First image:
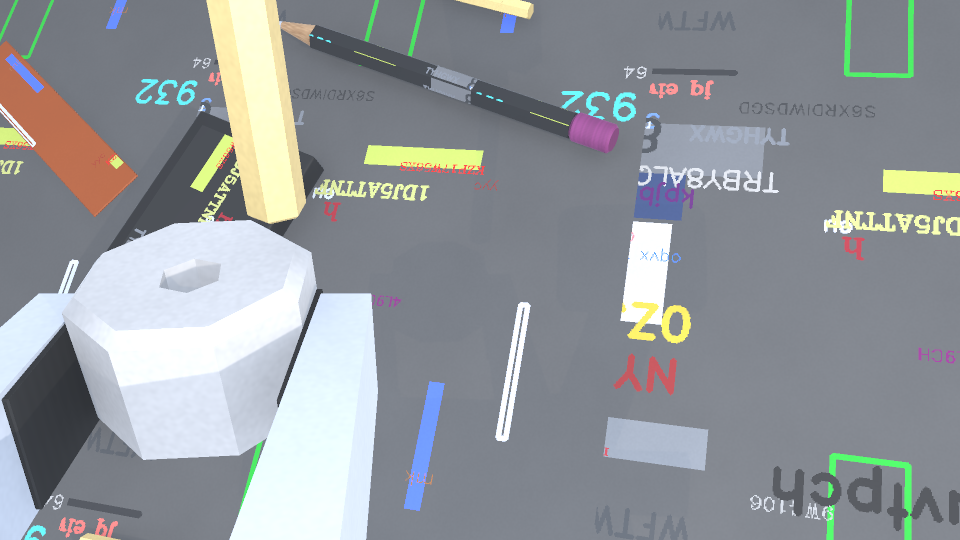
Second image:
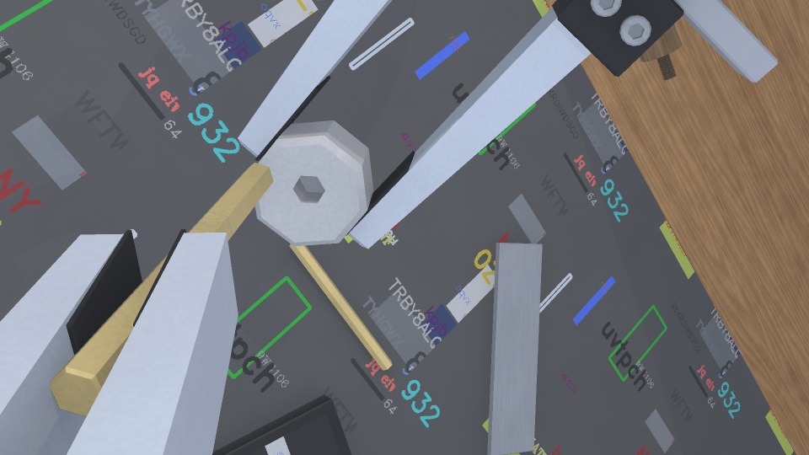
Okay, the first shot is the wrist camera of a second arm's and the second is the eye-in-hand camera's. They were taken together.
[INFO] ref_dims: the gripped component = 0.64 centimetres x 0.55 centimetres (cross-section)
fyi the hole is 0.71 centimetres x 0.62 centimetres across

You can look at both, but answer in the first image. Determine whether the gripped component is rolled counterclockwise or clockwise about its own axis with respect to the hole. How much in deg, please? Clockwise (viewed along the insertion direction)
Clockwise, 14.7°

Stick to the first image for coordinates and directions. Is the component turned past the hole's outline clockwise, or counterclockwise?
clockwise

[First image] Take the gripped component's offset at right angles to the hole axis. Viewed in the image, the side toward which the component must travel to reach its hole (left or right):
Left

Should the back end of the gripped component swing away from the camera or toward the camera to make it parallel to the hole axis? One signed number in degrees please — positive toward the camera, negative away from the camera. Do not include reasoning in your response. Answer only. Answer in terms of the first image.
-0.3

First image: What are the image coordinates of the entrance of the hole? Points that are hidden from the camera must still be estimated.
(190, 275)

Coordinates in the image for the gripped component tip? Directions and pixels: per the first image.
(277, 211)

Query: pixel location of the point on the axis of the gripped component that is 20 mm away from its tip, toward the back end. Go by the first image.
(246, 26)

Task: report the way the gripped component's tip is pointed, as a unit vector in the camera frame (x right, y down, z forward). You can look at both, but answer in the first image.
[0.02, 0.85, 0.53]

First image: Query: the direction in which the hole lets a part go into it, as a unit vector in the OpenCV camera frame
[0.03, 0.85, 0.53]

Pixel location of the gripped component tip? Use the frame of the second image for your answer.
(259, 176)

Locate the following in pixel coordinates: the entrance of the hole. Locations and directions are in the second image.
(309, 189)

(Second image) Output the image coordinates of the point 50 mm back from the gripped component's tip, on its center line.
(175, 276)

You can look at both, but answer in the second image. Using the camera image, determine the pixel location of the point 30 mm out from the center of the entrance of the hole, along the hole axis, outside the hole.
(279, 241)

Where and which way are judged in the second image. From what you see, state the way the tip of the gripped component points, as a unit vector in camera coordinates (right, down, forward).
[0.05, -0.35, 0.94]

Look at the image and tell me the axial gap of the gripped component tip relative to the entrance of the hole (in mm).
6.2 mm

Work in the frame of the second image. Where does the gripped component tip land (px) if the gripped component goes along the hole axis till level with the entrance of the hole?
(266, 167)

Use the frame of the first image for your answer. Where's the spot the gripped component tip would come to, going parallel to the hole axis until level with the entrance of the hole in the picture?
(286, 261)

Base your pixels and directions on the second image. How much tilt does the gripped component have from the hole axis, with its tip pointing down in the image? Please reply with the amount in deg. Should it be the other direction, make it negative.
+0.4

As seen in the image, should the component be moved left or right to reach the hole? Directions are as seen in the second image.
Right
